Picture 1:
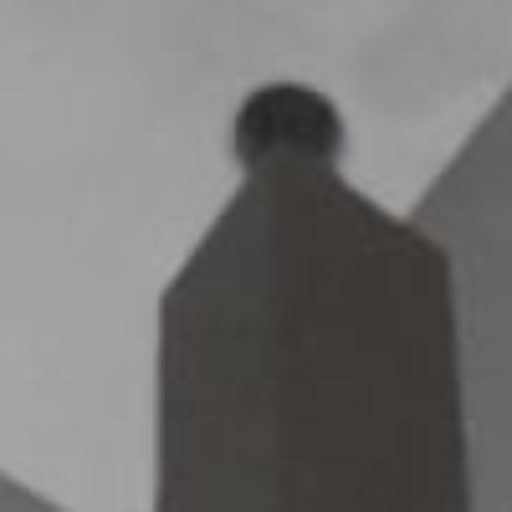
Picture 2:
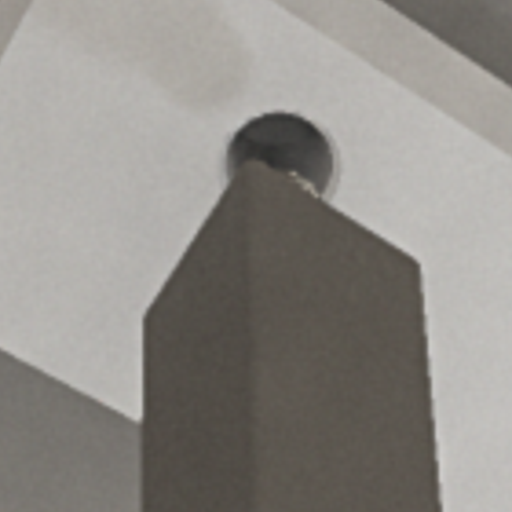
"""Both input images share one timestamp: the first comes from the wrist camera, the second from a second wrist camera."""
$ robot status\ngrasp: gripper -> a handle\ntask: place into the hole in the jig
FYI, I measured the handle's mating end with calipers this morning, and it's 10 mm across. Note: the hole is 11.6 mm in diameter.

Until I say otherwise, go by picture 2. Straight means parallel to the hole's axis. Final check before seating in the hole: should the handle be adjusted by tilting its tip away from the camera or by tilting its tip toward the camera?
It should be adjusted by tilting its tip 2.1° toward the camera.
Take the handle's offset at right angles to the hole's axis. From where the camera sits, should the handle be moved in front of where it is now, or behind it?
behind
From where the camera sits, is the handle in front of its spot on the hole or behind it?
in front
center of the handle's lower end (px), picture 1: [300, 198]
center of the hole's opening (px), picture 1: [287, 142]
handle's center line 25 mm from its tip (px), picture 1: [304, 328]
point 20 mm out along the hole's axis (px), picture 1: [282, 240]
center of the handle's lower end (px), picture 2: [278, 214]
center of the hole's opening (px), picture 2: [279, 169]
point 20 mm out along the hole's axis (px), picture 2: [285, 266]
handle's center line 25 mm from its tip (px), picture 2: [282, 338]
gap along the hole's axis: 1.24 cm
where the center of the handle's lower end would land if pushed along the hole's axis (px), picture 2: [274, 155]
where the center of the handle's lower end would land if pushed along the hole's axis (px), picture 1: [303, 139]
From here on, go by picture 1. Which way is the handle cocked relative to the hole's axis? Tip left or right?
left
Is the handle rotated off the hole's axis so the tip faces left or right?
left
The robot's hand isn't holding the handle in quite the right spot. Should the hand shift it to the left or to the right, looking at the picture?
It should shift it to the left.
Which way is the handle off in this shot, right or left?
It's off to the right.
